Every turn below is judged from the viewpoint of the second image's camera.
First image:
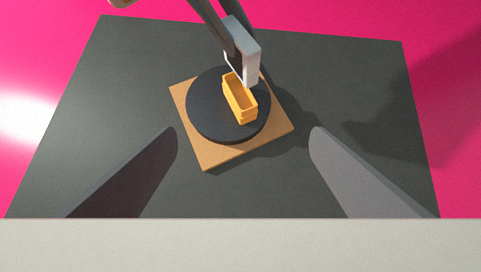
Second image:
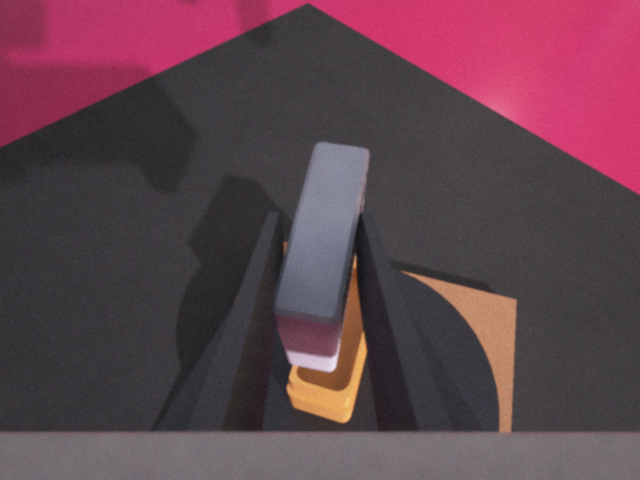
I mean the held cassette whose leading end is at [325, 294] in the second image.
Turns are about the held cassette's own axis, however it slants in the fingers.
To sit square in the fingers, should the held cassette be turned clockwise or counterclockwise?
Counterclockwise

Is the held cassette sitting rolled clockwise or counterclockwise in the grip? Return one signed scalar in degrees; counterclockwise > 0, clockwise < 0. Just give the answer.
-11
